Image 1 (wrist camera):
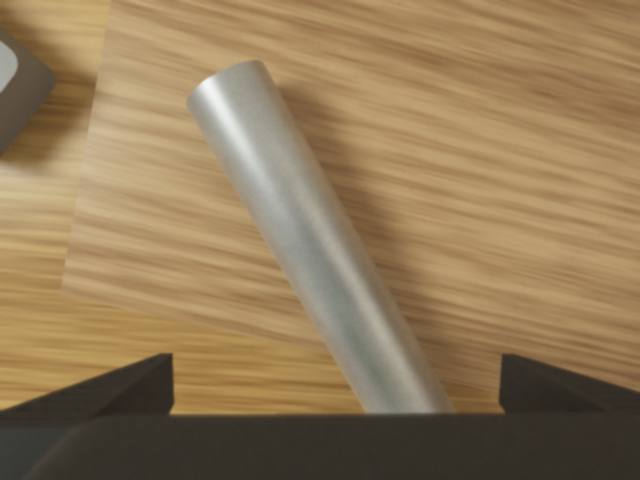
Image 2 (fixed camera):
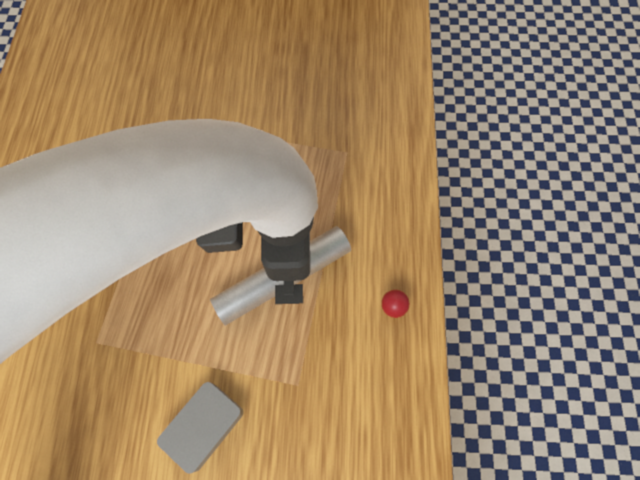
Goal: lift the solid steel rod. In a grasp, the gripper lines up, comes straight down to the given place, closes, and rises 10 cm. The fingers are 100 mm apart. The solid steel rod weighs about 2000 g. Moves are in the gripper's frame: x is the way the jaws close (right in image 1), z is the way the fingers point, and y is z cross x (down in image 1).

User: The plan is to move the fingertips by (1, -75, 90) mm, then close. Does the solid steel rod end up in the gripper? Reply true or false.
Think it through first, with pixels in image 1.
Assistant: Open fingertips: (231, 152) and (429, 155)
Their height above the table: 8 mm
Way in: a finger hits the solid steel rod at (218, 126).
Answer: false

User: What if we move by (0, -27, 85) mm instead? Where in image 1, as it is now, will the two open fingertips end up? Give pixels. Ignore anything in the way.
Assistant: (227, 248) and (424, 250)

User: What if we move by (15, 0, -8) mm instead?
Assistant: (216, 391) and (562, 390)

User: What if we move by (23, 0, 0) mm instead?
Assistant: (249, 378) and (572, 378)

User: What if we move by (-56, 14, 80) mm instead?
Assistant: (113, 330) and (313, 331)

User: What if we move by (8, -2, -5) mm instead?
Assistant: (194, 378) and (534, 378)

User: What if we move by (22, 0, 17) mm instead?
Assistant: (254, 355) and (538, 355)

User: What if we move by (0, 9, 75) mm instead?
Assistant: (225, 324) and (427, 325)
